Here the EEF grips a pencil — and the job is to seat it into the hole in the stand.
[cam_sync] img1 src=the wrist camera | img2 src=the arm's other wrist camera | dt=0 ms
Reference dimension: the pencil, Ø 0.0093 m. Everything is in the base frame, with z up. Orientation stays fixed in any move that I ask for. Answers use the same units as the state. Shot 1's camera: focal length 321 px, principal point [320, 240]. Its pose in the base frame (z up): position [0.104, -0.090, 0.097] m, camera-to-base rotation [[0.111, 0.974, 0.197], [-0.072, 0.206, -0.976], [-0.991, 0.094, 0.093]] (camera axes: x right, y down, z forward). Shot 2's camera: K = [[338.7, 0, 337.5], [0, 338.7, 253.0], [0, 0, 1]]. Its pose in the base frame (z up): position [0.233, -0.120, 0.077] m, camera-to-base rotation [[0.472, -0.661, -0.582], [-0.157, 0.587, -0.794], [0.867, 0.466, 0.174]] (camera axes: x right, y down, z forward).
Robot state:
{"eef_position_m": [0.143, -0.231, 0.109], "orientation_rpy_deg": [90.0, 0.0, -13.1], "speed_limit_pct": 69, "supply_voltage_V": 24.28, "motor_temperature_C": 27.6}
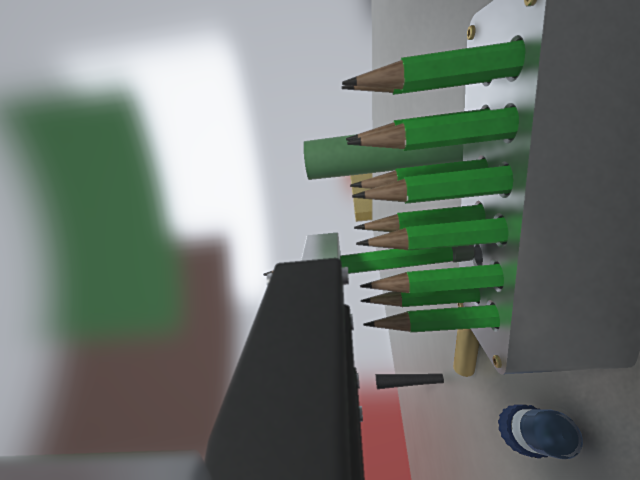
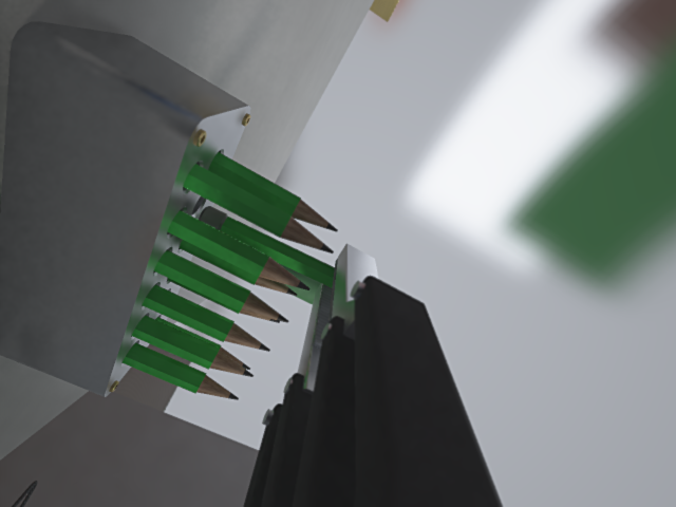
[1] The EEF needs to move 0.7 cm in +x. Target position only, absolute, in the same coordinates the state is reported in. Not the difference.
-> [0.150, -0.231, 0.109]
